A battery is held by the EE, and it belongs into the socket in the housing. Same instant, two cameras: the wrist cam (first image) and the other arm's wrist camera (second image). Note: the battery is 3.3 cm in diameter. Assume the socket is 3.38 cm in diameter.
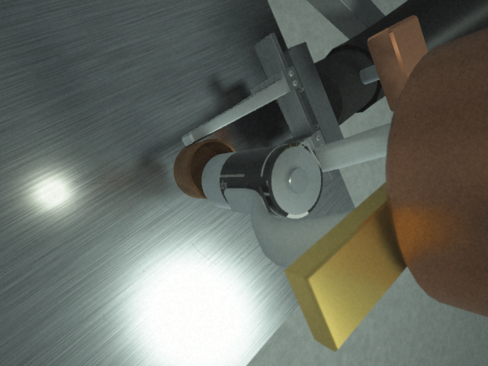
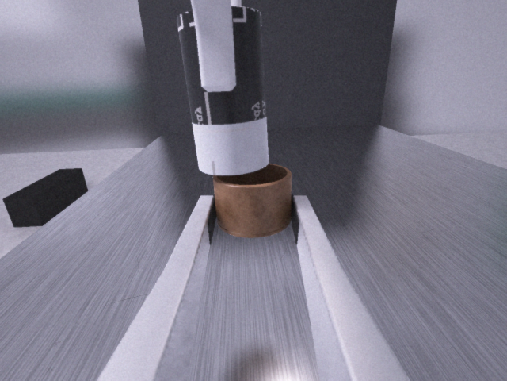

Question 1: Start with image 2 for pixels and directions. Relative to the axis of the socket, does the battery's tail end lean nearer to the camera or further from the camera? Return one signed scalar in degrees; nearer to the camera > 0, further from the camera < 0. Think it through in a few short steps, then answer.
If it were straight, the battery would be seen about 75° from end-on
It's seen about 74° from end-on
Its tail end leans 75 - 74 = 1° nearer to the camera, so its tip points further from the camera
Answer: 1
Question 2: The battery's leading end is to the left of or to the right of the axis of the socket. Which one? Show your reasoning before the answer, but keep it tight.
Tip at (234, 164), socket at (252, 173)
Gap along the axis ≈ 4.6 mm
Pushed straight in, it lands at (234, 173)
Its miss has a component of 17.3 px to the left
Scale that way ≈ 2.08 px/mm
Offset = 17.3 / 2.08 = 8.3 mm
Answer: left
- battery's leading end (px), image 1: (225, 180)
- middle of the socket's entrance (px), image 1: (216, 169)
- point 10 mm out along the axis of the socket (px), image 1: (223, 168)
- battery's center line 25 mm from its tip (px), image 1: (249, 180)
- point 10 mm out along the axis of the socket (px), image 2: (251, 152)
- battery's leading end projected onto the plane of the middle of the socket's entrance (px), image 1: (222, 181)
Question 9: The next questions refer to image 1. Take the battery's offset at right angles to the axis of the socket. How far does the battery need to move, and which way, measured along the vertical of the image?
7.5 mm toward the top
